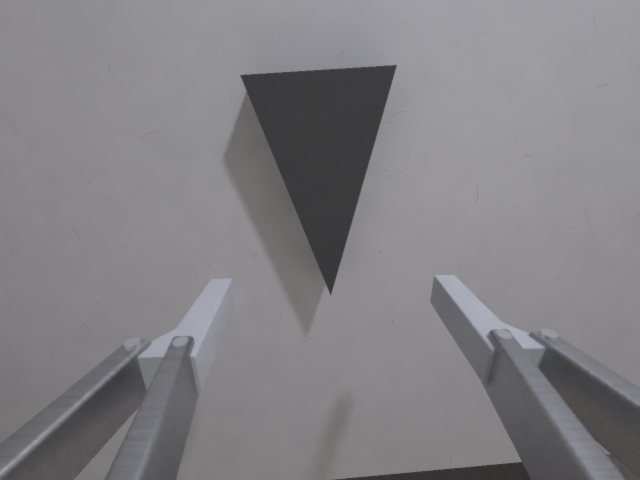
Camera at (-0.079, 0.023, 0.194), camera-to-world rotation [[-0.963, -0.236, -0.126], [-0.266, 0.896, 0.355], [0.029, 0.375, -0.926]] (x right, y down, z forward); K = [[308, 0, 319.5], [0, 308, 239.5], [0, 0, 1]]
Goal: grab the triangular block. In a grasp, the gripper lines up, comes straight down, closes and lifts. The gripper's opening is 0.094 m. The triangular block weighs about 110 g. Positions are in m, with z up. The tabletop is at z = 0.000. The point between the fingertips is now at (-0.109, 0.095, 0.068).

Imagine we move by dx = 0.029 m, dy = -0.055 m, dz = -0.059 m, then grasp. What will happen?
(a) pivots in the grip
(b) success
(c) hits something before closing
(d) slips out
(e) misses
b
